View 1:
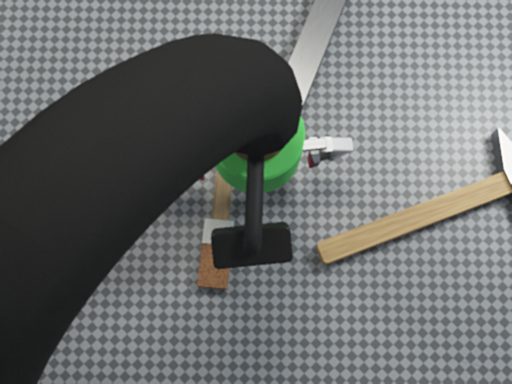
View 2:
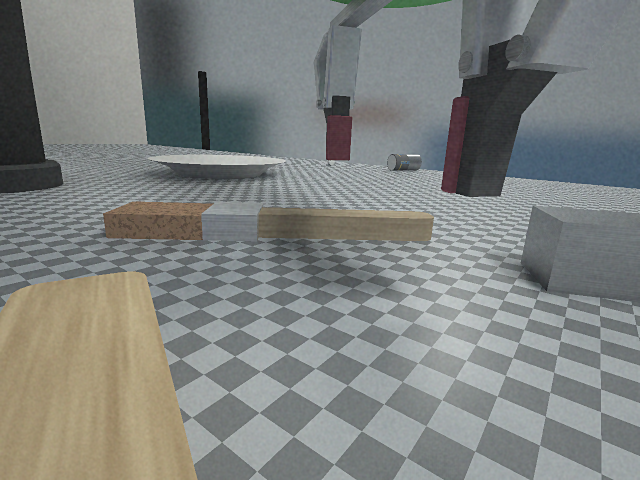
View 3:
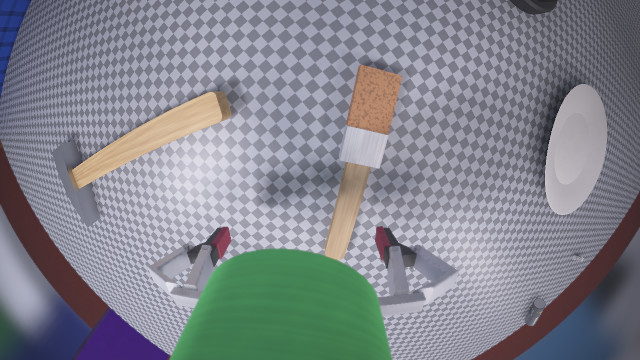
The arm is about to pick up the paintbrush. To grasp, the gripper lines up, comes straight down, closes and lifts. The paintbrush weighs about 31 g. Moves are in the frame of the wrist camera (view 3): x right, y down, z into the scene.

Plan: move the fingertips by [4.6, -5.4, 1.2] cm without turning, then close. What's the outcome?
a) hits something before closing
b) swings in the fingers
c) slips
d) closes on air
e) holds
e

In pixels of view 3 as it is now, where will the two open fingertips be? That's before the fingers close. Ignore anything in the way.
[291, 161] and [427, 161]
